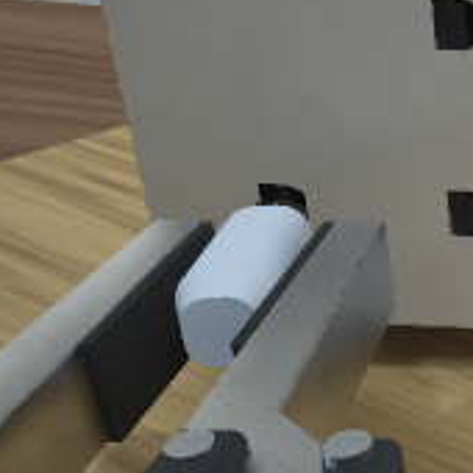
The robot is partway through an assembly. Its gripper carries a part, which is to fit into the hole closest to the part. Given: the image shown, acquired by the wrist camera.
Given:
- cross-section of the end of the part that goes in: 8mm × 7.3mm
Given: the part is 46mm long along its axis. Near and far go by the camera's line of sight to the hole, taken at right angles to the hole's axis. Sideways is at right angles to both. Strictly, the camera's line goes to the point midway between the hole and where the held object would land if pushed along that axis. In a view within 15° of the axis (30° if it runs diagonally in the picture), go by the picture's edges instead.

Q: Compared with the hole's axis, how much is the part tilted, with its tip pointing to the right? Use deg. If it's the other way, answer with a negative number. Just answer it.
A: -3

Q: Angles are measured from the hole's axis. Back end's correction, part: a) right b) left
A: b

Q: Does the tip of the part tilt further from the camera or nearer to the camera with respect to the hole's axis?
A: Further

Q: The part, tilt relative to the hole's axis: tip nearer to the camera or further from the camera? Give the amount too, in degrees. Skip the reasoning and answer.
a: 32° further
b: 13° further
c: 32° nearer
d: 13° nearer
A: b

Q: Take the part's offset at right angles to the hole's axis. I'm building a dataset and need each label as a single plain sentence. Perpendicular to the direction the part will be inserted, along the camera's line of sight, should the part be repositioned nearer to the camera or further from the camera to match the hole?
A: It should be repositioned further from the camera.

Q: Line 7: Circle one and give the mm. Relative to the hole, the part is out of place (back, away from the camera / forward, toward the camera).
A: Forward, toward the camera, 2.6 mm

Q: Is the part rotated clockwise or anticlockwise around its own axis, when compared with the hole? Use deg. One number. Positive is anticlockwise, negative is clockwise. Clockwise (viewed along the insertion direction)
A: 2
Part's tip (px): (284, 223)
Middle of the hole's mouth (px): (284, 207)
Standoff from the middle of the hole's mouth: 0.0083 m
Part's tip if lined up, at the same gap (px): (266, 227)
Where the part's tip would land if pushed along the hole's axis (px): (301, 203)
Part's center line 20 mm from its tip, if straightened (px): (237, 280)
